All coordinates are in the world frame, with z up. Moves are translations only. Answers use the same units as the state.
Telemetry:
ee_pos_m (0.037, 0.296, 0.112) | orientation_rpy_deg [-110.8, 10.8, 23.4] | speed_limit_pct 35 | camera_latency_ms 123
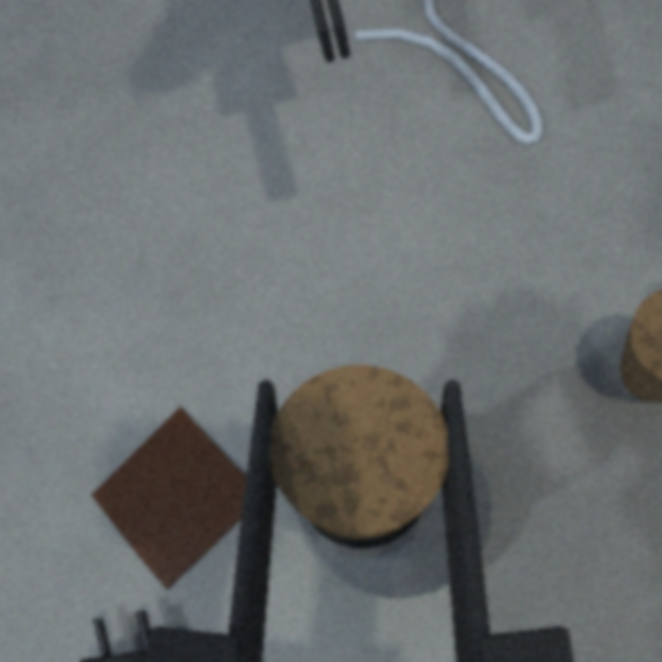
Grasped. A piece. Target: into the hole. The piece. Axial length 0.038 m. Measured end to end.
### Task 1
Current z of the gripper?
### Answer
0.112
